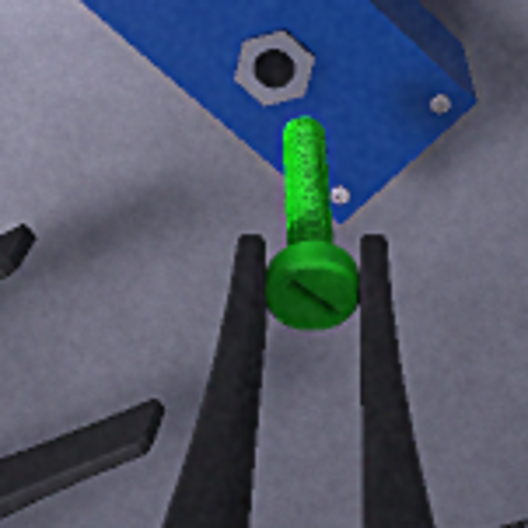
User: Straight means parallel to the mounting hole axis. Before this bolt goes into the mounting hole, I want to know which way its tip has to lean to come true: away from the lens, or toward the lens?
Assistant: Away from the lens
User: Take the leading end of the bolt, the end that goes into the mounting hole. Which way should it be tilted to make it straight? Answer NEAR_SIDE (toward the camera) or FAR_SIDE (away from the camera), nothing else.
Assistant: FAR_SIDE
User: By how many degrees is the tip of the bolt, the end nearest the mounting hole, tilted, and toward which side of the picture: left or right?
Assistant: 4° to the left
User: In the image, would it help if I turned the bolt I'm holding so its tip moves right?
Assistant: Yes
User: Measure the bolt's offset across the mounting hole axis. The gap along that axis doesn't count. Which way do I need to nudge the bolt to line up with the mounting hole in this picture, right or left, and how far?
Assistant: Left, 7.1 mm
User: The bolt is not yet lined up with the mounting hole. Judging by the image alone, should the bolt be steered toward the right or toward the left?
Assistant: Toward the left
